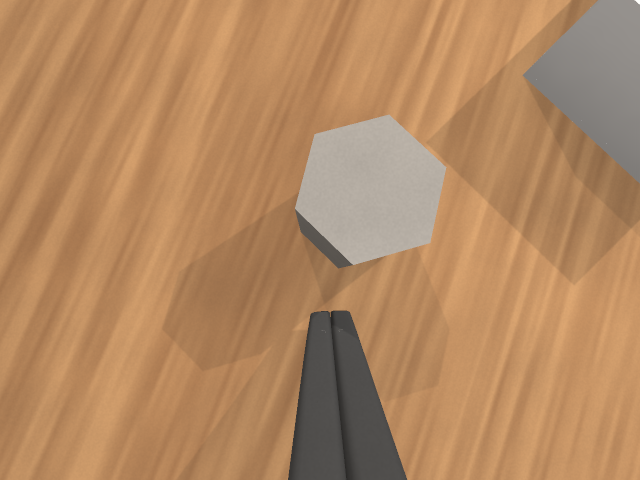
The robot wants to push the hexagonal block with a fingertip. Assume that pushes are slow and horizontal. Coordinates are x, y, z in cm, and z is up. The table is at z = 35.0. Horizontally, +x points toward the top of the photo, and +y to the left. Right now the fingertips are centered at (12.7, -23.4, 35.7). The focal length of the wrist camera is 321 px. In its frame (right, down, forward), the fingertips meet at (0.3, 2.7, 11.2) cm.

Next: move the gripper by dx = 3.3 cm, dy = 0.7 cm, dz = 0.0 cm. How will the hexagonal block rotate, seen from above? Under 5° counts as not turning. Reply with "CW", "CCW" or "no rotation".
CW

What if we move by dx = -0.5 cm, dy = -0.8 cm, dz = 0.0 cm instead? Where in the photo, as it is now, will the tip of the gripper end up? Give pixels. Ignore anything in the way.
(351, 332)

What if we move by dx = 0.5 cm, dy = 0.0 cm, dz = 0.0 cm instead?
(329, 301)

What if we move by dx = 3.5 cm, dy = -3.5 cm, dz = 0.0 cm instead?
(426, 218)

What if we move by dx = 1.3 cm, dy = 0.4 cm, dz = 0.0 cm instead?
(319, 278)

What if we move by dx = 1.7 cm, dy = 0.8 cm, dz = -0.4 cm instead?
(307, 266)

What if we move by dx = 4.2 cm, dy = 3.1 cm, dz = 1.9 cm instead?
(230, 182)
